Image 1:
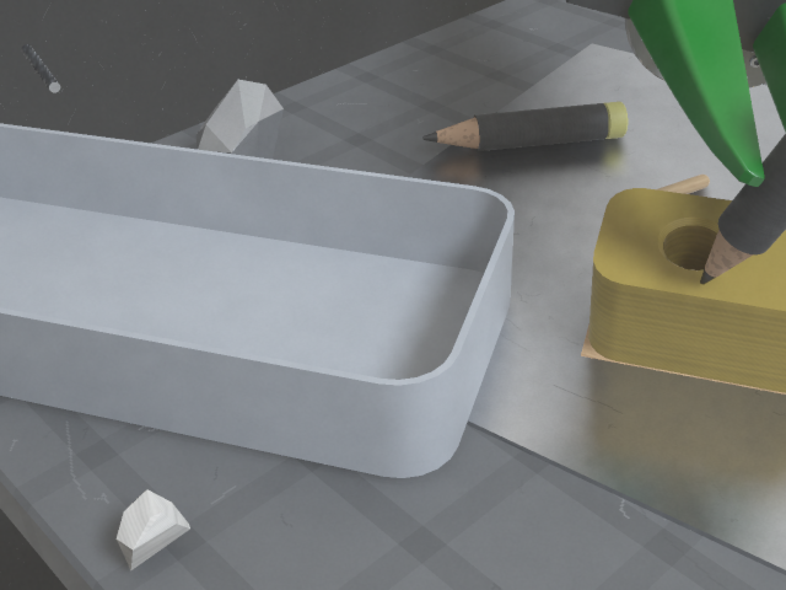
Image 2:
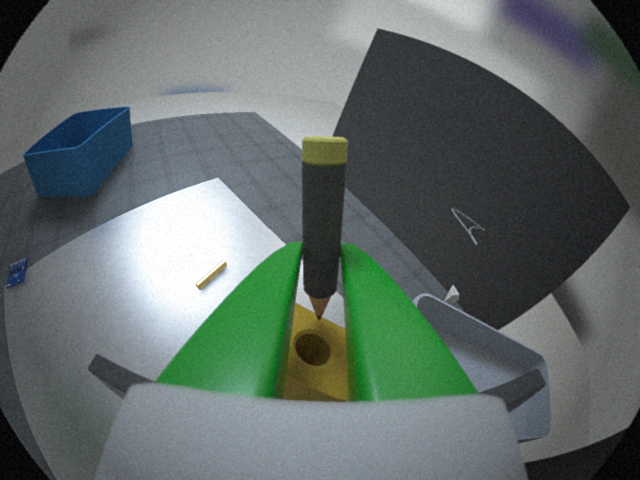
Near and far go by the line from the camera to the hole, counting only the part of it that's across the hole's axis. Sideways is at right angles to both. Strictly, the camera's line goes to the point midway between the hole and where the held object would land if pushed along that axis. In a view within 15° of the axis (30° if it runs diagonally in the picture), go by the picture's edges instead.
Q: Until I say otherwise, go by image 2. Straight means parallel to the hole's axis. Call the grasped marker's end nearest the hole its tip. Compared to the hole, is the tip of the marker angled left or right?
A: Right.

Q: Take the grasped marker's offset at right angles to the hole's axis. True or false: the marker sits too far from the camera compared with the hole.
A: True

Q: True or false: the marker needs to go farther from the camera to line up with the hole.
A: False

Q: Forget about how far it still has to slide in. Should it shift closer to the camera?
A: Yes
